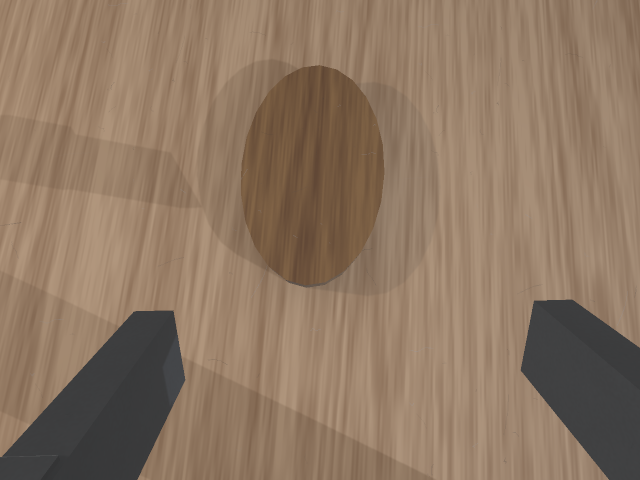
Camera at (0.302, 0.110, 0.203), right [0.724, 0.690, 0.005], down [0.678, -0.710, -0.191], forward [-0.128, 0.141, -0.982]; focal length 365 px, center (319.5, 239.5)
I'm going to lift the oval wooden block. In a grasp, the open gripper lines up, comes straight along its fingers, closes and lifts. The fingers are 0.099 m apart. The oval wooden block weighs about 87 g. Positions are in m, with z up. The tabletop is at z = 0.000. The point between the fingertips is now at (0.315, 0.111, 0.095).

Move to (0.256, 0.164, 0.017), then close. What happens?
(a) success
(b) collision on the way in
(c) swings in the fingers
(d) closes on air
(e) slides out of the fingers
a

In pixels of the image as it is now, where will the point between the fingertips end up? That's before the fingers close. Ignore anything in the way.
(327, 176)

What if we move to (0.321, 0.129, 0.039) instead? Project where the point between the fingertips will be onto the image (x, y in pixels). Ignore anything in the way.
(380, 310)

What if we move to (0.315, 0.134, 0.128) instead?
(446, 268)
